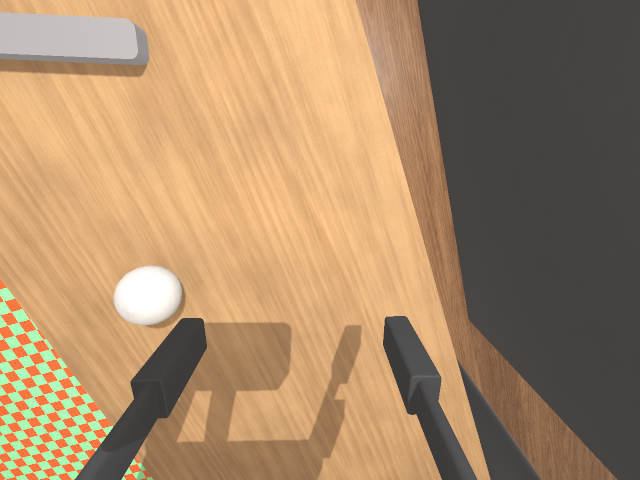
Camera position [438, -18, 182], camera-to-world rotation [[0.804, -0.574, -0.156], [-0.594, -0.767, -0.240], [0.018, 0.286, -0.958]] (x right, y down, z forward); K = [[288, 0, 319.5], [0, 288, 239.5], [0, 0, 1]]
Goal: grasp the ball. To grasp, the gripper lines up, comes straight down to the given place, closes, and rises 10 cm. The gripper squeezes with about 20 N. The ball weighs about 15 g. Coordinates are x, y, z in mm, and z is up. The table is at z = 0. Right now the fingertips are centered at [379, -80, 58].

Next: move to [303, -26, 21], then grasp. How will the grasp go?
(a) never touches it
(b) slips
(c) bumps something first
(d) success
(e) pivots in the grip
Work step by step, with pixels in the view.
Open fingertips: [73, 301] and [218, 300]
Their height above the table: 21 mm
Way in: clear.
The fingers overlap it by 15 mm from their tips.
Width at the pads: 34 mm
Once gripped, the pads press on it about 10° from head-on.
Weight: about 15 g
Center of mass: [149, 294], 2 mm horizontally from the middle of where it's gripped
The pads can hold that.
Answer: d

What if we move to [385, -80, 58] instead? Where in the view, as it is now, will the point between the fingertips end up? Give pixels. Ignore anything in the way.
[303, 326]

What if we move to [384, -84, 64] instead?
[307, 340]

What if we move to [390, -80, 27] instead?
[312, 292]
